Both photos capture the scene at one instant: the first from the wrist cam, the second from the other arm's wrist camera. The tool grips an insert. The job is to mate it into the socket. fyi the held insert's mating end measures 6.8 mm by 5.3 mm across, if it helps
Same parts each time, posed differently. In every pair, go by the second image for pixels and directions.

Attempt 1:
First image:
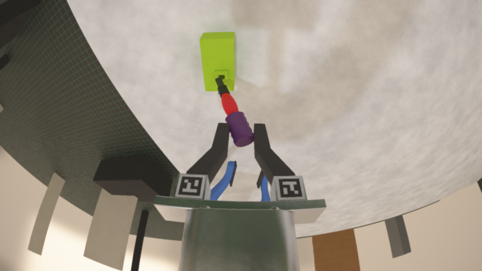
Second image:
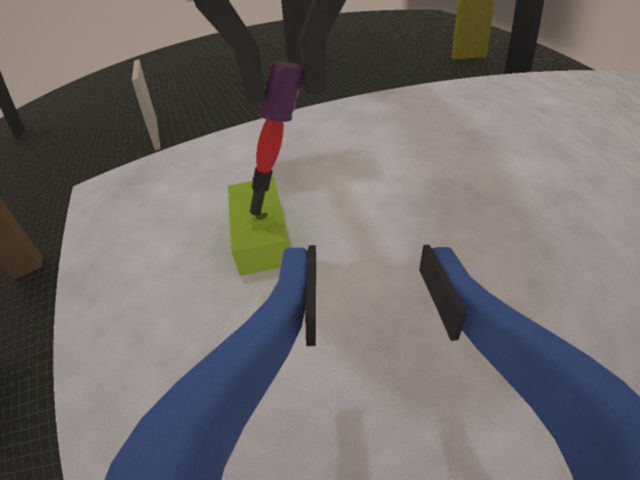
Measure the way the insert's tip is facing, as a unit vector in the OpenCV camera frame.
[-0.27, 0.71, 0.65]

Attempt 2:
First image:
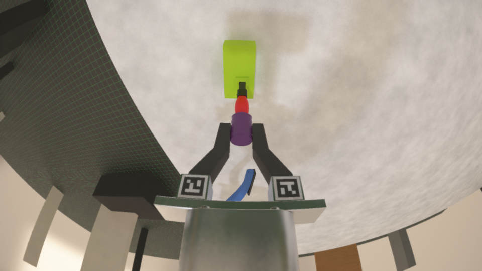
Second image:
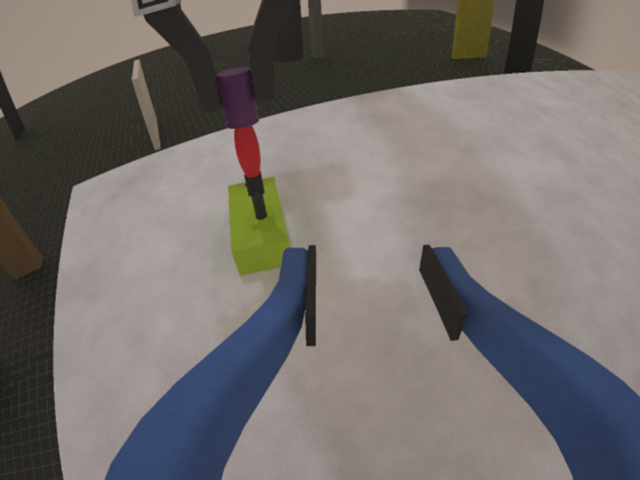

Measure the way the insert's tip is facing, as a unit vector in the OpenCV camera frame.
[0.05, 0.69, 0.72]

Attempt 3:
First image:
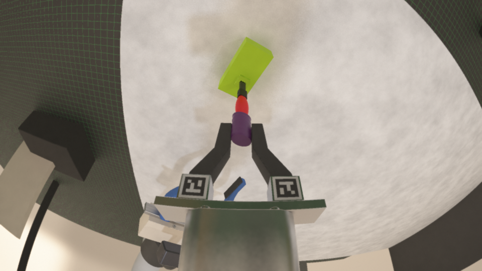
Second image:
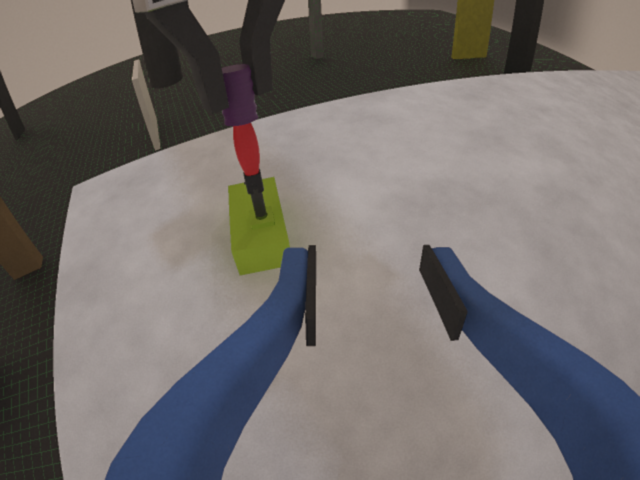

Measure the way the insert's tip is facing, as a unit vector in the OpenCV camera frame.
[0.05, 0.69, 0.72]

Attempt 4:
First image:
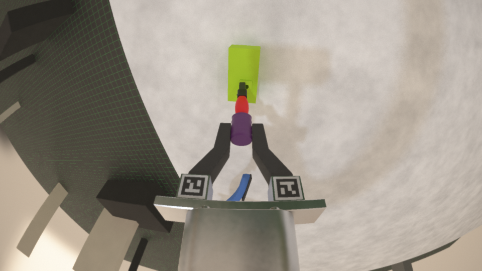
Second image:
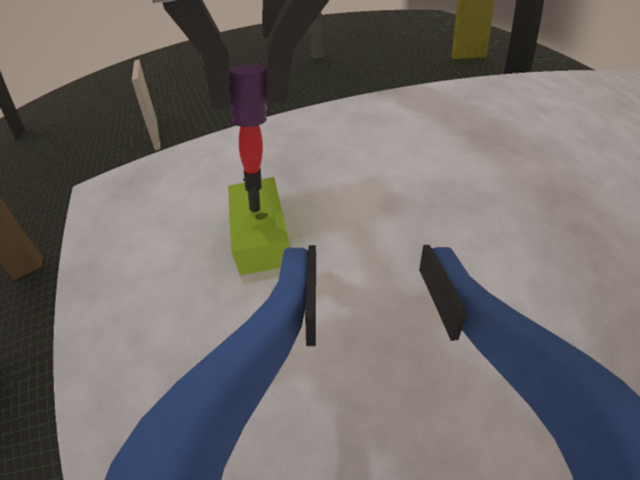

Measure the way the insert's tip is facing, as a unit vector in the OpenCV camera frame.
[-0.09, 0.62, 0.78]

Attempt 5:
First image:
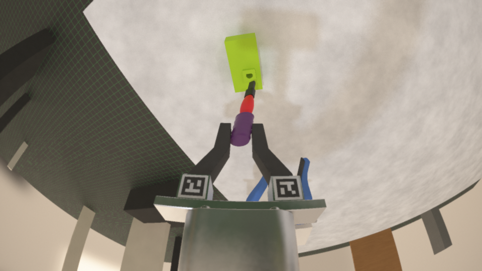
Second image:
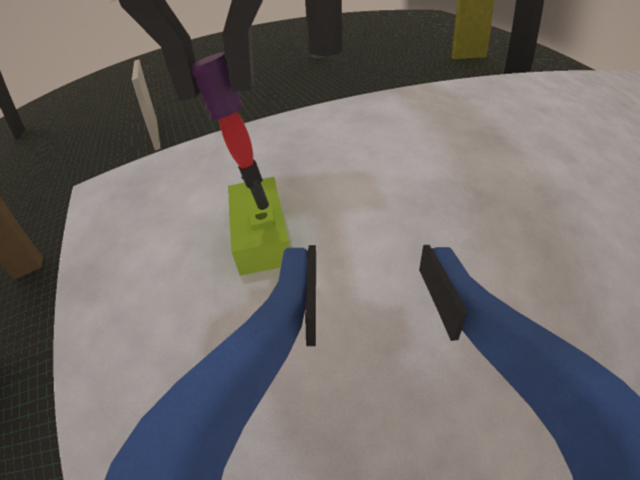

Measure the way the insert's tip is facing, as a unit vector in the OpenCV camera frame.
[0.18, 0.65, 0.73]

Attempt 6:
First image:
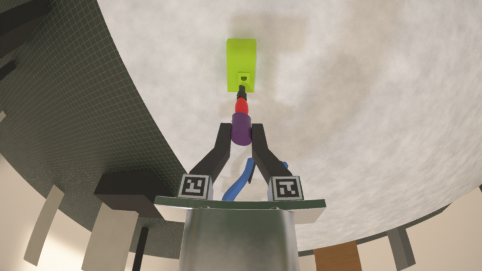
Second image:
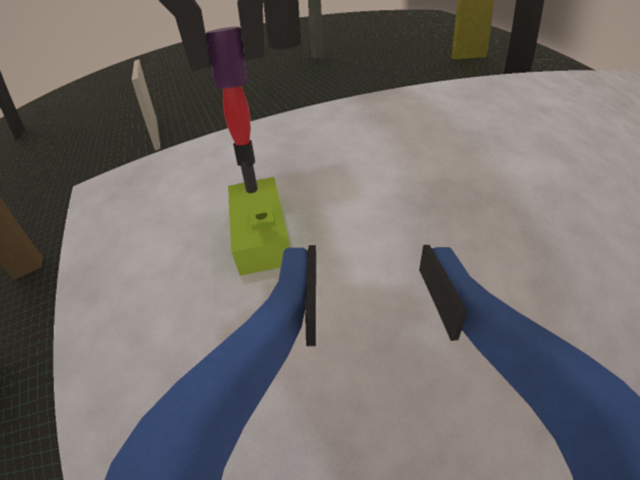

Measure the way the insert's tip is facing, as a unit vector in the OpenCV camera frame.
[0.05, 0.73, 0.69]
